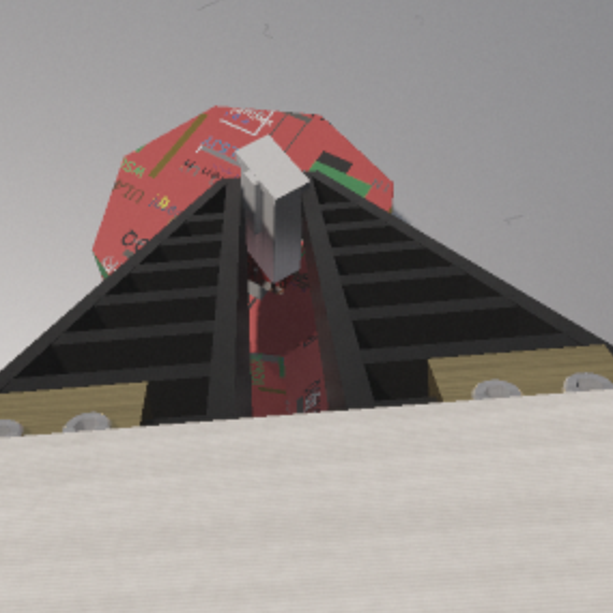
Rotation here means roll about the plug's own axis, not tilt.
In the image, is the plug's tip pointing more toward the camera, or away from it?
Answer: away
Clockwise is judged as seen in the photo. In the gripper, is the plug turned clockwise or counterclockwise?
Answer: counterclockwise
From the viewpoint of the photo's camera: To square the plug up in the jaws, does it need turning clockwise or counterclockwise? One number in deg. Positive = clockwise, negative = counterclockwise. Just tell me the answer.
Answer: +30
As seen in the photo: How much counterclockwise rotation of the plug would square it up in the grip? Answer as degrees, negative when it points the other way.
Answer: -30
